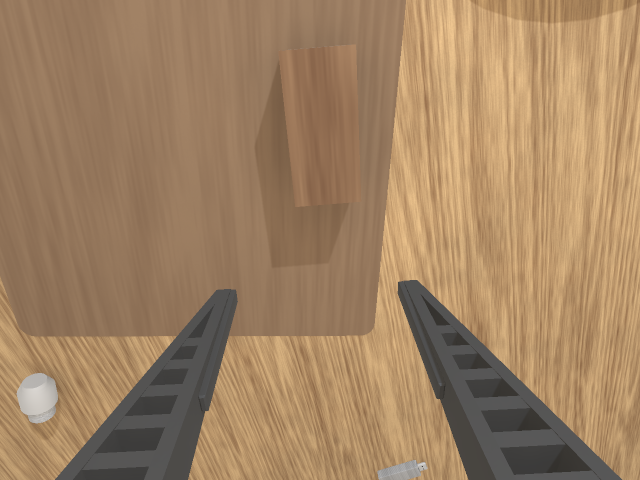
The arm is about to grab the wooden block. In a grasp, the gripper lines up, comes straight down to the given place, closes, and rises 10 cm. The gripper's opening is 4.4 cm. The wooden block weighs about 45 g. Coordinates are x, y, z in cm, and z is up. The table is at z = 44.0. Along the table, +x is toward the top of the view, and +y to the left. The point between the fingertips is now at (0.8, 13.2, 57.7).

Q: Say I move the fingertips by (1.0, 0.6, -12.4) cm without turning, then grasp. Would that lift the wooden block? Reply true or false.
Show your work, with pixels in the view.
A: Open fingertips: (260, 151) and (342, 148)
Their height above the table: 1.4 cm
Way in: a finger hits the wooden block at (344, 150).
Answer: false
